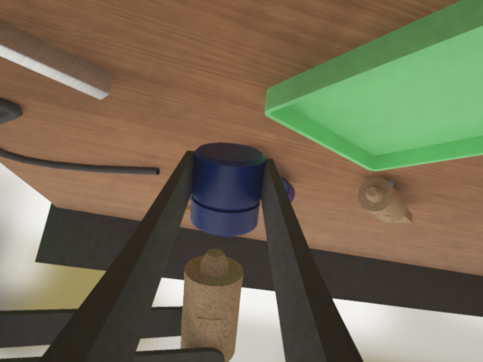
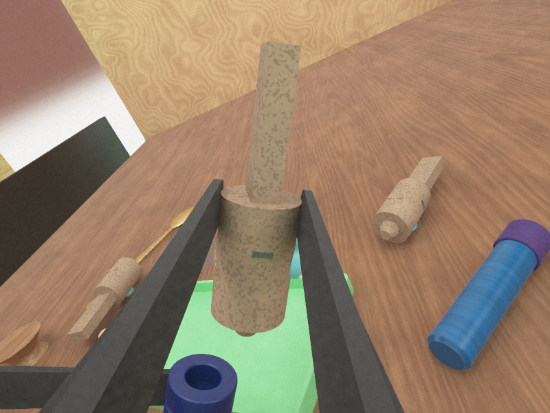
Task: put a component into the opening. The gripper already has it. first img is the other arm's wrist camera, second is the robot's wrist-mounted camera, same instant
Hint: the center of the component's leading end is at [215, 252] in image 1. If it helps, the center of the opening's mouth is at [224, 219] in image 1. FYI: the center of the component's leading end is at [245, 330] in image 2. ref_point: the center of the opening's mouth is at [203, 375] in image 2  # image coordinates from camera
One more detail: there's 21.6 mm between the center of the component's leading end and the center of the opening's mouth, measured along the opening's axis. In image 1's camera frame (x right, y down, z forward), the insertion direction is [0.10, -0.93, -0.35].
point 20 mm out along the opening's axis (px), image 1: [219, 265]
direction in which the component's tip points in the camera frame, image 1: [0.09, -0.95, -0.29]
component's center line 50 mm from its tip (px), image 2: [262, 191]
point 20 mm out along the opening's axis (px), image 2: [211, 328]
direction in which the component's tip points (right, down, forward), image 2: [-0.12, 0.95, 0.30]
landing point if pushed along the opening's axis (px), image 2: [235, 381]
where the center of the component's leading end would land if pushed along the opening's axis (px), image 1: [219, 206]
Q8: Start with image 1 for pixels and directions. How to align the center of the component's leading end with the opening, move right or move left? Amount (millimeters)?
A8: right, 2.2 mm
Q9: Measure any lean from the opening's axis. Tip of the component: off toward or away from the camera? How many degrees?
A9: Away, 3.6°
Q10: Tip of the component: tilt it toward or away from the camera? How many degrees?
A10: Toward, 3.6°
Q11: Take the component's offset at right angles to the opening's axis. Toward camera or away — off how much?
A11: 11.6 mm away from the camera.
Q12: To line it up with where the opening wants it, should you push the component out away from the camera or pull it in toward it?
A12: Pull in
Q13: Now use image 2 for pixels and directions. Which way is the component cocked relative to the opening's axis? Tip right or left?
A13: right
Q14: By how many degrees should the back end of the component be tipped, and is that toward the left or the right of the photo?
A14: 3.6°, toward the right.
